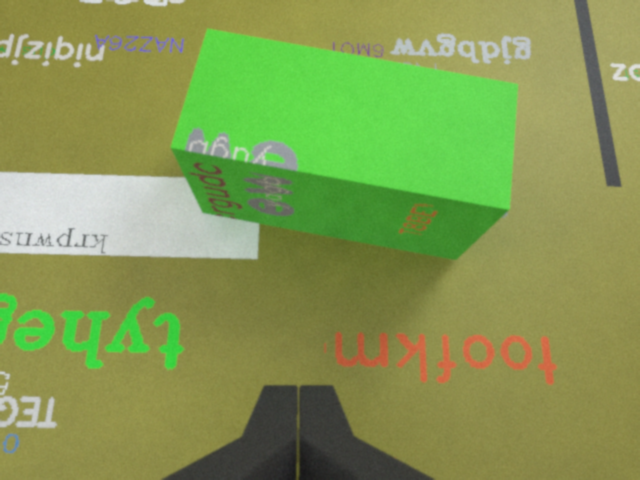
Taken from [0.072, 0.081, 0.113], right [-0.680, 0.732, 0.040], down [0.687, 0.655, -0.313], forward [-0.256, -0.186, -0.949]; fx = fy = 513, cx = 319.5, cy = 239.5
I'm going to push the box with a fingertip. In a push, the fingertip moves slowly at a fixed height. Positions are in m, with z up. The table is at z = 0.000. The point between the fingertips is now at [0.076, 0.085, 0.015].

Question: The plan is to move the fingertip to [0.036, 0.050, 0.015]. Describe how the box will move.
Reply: It slides, and turns clockwise by about 15° (seen from above).

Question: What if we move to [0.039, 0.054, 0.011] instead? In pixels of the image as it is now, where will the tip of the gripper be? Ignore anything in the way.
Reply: [313, 201]

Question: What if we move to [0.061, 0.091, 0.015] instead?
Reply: [380, 403]

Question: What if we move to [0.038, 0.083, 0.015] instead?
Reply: [424, 282]

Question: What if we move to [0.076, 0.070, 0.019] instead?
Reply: [237, 386]
